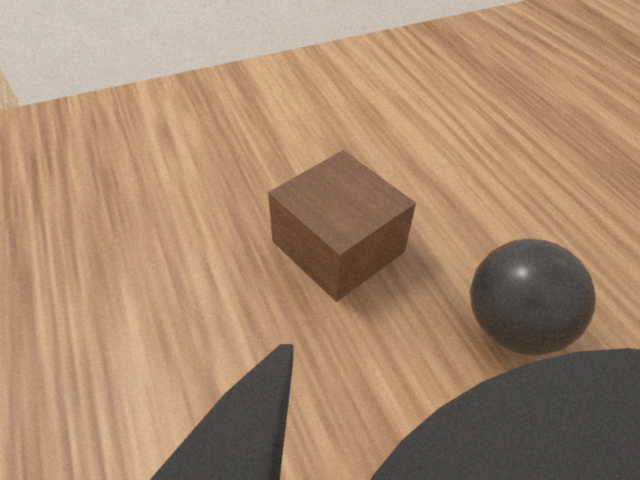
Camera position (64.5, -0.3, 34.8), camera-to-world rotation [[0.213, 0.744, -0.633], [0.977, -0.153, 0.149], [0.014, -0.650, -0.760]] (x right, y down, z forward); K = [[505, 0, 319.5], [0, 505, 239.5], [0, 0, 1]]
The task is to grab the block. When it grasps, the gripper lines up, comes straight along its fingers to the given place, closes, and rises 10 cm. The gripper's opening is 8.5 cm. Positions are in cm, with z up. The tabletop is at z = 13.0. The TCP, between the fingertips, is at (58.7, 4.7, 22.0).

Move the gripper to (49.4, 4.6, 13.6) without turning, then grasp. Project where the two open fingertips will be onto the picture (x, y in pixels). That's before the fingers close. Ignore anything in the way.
(261, 272) and (424, 275)

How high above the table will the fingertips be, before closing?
0.6 cm

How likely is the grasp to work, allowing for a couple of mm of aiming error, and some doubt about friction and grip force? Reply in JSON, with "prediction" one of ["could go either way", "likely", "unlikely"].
{"prediction": "unlikely"}

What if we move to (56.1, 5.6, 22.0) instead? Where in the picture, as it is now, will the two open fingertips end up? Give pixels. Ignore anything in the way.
(305, 275) and (575, 280)
